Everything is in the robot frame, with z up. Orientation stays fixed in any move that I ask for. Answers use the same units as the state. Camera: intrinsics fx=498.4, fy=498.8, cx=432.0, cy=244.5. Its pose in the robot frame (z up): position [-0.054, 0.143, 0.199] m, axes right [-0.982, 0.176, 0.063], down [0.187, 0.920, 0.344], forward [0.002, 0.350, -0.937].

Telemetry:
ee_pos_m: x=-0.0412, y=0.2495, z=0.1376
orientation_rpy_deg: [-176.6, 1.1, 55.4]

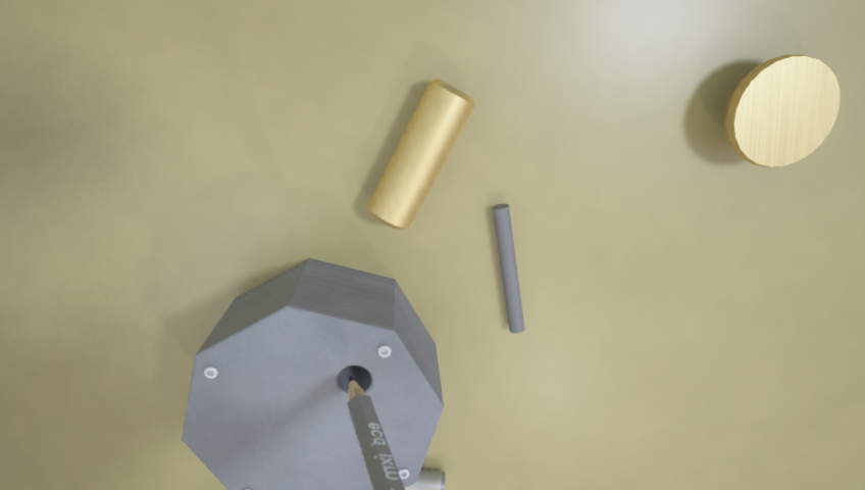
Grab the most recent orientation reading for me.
[-176.6, 1.1, 55.4]

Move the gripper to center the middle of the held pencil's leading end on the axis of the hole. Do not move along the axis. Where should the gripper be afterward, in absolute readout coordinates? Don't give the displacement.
x=-0.0416, y=0.2530, z=0.1376
